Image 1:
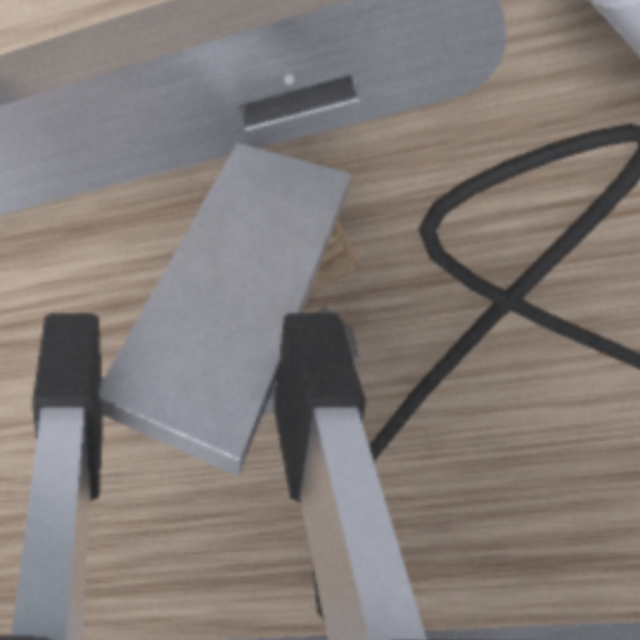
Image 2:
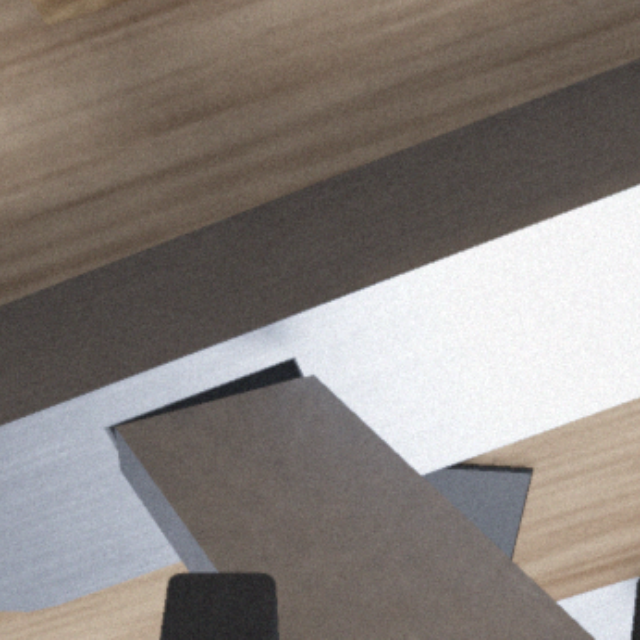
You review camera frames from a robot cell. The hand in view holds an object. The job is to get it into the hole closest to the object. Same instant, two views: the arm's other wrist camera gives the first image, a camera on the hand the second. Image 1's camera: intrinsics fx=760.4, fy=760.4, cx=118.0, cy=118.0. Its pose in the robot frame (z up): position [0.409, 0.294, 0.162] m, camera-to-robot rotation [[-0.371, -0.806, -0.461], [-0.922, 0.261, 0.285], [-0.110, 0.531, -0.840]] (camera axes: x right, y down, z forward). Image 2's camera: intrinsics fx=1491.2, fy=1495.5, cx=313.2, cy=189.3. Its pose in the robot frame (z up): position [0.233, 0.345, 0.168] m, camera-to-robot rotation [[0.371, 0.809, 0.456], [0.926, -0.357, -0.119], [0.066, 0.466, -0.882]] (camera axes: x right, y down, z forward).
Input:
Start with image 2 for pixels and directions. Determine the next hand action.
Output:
Swing the object's tail end 21° left and 10° to the far side, pivoting on its tip. Roll it 20° counterclockwise, as seen from its tail end. Shift the object 1.0 mm left and 7.5 mm to the far side. Then guide it straight in.
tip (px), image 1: (291, 166)
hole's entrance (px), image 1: (297, 103)
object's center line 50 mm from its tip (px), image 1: (190, 379)
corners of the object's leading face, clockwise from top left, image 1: (237, 142), (351, 173), (348, 192), (236, 160)
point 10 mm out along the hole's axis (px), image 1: (301, 130)
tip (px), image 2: (218, 420)
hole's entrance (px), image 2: (209, 413)
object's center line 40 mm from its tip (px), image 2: (393, 623)
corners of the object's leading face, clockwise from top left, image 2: (114, 426), (313, 373), (316, 415), (119, 469)
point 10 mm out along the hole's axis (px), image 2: (210, 468)
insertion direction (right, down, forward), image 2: [-0.07, -0.47, 0.88]
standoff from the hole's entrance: 11.6 mm
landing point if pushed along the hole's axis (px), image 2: (217, 358)
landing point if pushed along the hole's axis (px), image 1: (287, 134)

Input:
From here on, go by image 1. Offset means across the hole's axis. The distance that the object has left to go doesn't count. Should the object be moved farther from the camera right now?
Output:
No

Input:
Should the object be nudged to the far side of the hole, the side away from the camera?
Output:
No
